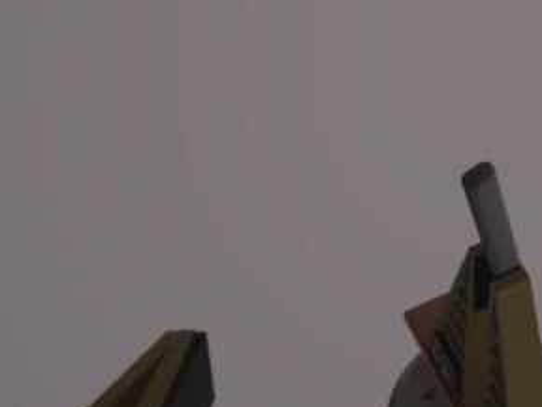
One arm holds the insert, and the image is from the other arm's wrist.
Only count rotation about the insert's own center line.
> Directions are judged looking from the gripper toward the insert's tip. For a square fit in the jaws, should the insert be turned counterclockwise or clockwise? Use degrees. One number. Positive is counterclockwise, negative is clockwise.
+7.5
